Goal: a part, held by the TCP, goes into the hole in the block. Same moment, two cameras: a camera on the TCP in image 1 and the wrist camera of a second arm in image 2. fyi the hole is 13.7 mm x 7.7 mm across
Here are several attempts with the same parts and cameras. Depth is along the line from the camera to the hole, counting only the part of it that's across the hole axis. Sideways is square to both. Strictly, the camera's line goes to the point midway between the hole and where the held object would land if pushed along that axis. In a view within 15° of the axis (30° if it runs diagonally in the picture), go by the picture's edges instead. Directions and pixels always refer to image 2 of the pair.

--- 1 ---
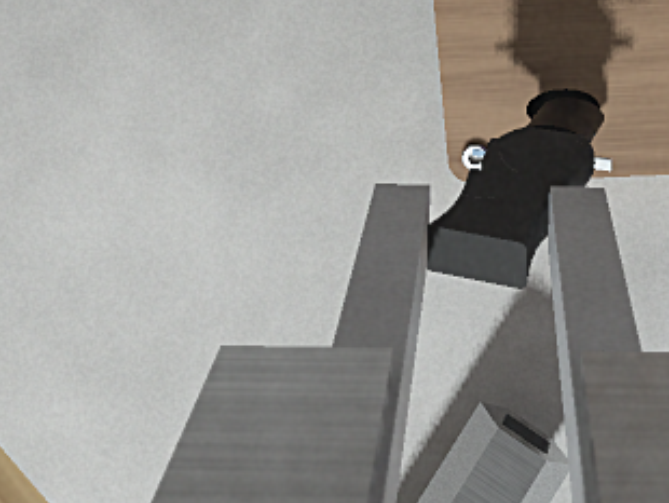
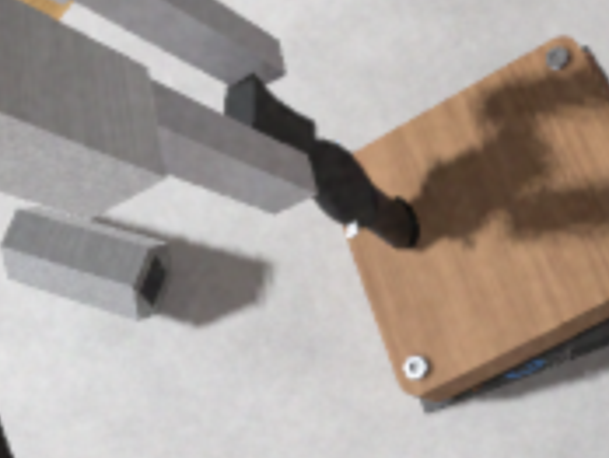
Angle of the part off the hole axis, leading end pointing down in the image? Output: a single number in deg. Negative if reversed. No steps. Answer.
3
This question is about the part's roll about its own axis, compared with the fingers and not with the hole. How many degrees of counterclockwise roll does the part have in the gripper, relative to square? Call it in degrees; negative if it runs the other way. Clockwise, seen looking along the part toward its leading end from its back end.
2
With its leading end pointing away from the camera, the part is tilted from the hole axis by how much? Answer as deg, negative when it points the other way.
-17
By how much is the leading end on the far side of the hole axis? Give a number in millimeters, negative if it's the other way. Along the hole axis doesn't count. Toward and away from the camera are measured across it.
-2
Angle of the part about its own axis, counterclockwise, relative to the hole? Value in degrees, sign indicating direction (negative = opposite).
-5

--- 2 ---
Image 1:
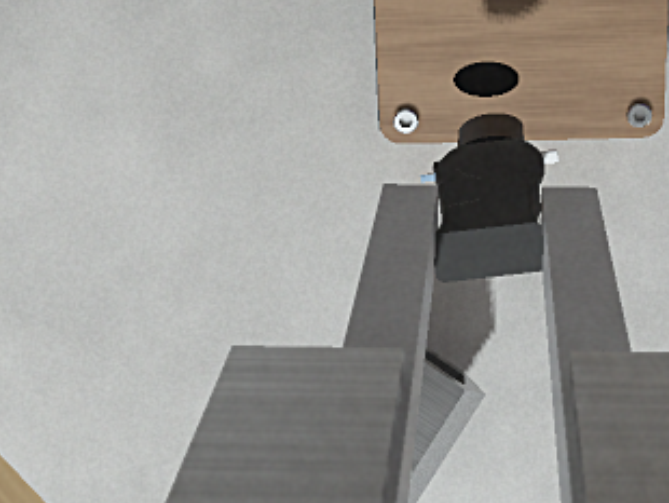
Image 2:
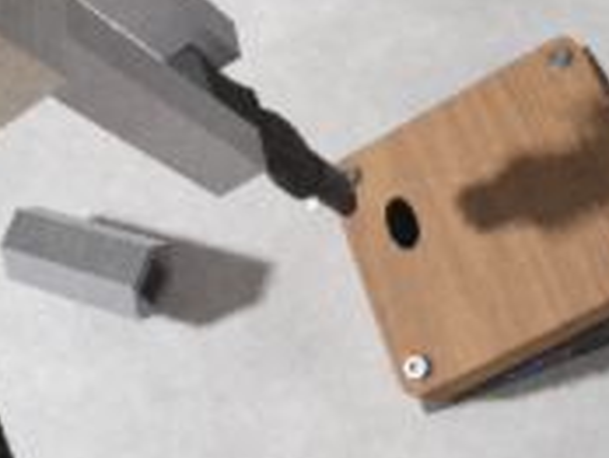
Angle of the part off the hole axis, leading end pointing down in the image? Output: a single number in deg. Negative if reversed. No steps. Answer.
1
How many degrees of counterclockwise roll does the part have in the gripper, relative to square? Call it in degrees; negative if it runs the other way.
8
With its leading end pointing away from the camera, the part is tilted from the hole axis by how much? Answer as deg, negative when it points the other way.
-2
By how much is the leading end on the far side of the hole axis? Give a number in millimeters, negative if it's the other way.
1
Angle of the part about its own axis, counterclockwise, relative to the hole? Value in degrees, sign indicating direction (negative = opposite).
7

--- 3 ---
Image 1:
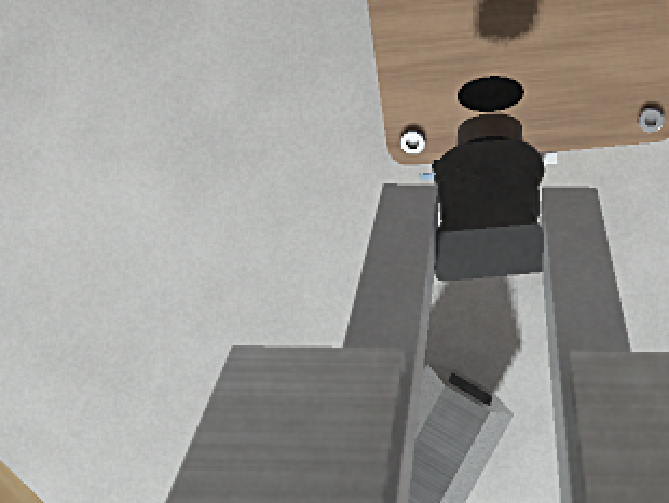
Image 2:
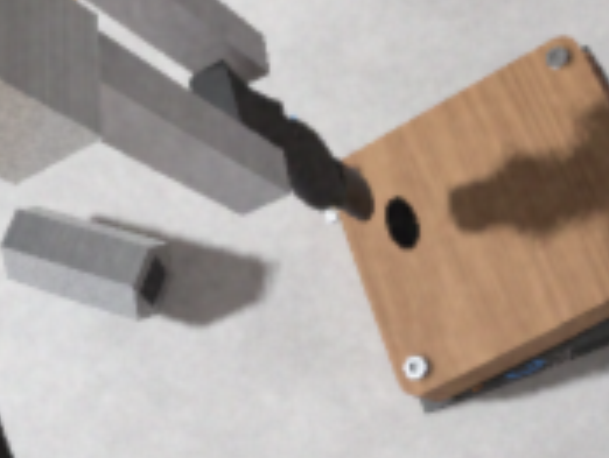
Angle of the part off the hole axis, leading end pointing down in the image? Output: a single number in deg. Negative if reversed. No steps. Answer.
0
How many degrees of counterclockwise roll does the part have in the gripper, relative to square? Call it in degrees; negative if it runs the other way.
7
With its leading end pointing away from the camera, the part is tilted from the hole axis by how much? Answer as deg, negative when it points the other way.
0
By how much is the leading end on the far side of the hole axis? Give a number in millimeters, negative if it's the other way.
0
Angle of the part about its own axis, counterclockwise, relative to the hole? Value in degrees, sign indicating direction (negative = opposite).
0

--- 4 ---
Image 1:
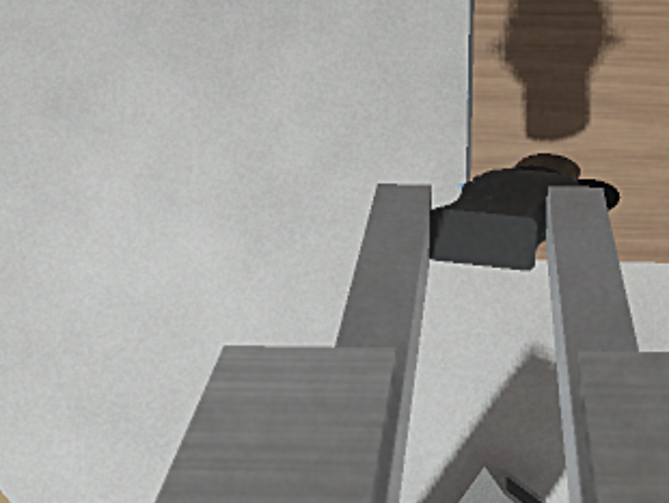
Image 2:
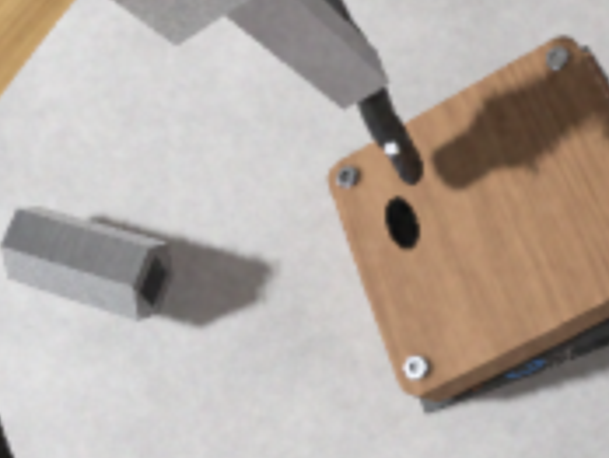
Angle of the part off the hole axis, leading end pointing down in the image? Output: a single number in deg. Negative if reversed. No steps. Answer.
16
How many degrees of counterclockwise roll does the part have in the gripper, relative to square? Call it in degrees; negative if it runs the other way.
-1
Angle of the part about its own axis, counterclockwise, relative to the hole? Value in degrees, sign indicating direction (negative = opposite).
0

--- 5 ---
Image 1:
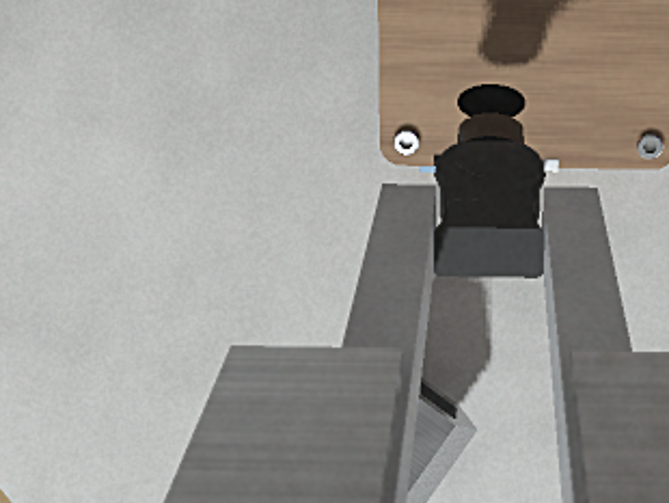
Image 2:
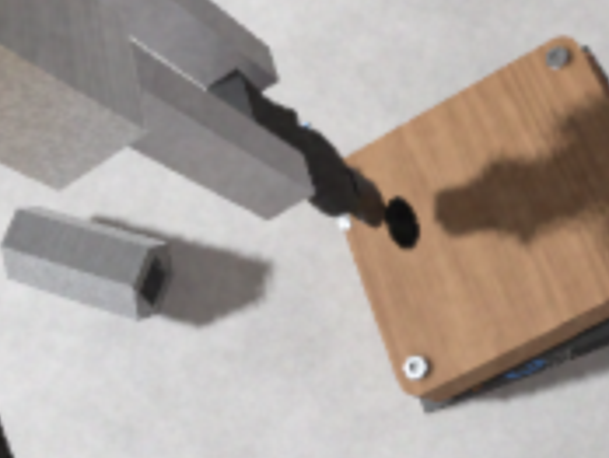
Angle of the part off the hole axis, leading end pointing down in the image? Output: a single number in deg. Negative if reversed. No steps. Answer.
0
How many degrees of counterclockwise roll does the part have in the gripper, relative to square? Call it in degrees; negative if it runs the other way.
0
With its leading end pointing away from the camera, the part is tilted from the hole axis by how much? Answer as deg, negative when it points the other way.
0
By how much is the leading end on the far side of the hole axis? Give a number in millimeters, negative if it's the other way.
0
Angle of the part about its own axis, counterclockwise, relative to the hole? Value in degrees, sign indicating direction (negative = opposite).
0

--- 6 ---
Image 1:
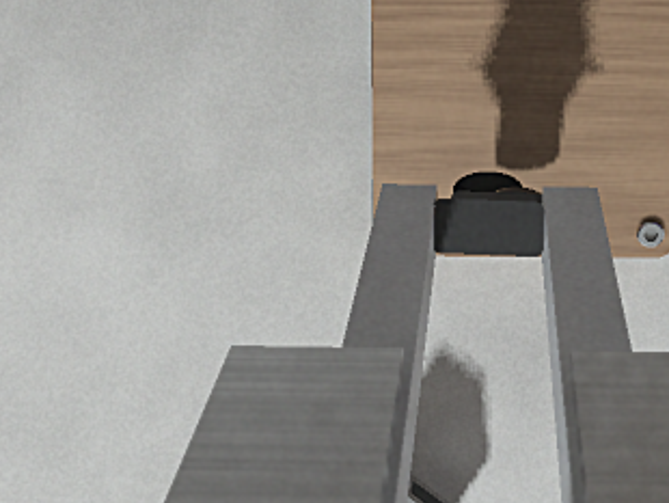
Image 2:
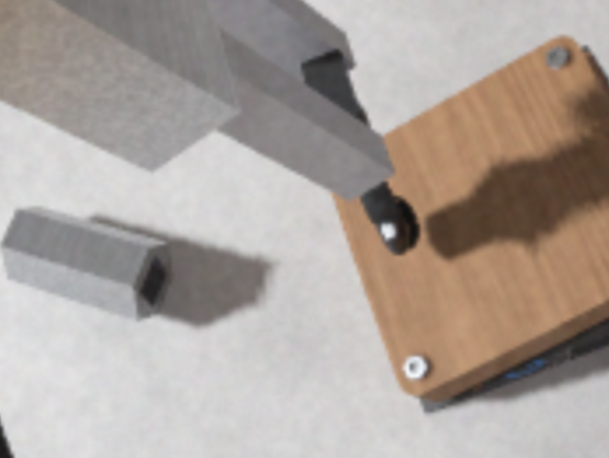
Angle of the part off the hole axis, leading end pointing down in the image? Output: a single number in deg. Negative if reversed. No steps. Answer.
18
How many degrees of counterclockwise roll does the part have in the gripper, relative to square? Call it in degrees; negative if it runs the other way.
-1
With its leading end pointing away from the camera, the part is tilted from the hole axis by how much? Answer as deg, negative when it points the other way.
3
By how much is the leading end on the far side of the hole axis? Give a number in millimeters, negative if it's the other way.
-5
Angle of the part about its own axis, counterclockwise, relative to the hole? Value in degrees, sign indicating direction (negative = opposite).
0
